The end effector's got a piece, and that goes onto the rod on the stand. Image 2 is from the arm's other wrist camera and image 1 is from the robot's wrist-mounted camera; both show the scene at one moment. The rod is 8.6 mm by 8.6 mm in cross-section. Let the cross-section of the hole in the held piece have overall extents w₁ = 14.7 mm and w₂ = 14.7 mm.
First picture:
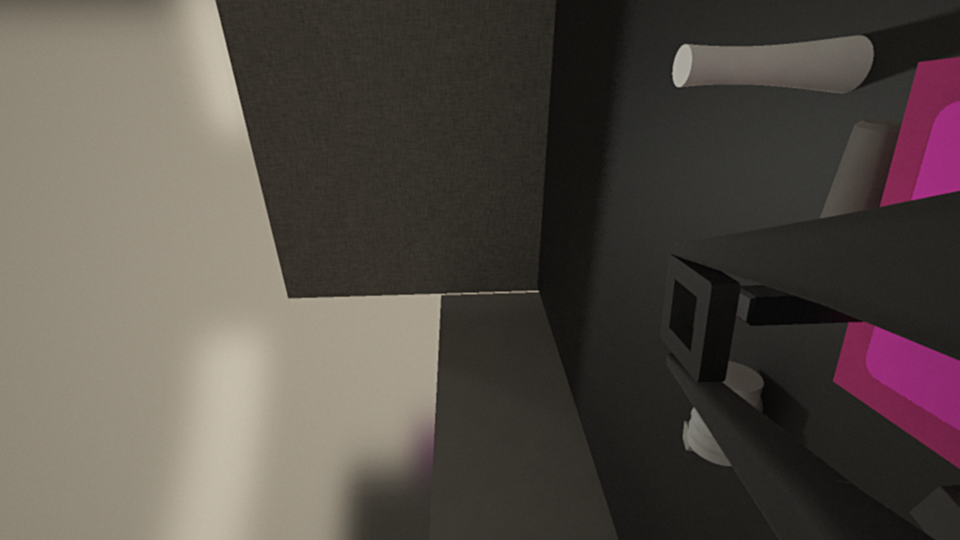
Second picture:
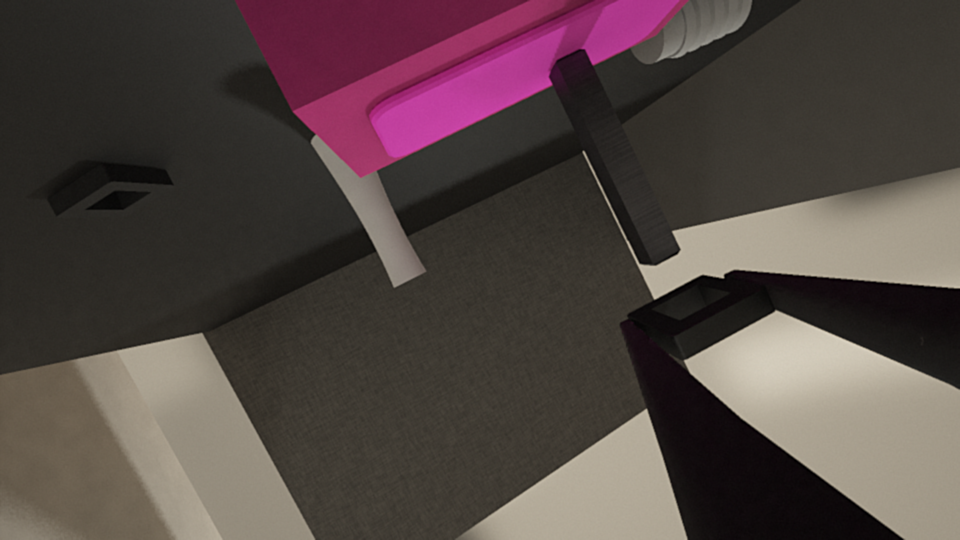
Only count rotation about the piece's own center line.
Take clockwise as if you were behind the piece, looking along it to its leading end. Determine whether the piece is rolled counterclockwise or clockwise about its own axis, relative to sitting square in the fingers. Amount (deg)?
clockwise, 8°
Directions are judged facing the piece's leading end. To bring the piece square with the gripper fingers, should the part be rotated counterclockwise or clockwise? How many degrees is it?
clockwise, 8°
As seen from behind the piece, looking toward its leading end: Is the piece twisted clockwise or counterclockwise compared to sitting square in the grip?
clockwise
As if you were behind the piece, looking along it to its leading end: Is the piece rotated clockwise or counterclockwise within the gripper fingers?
clockwise
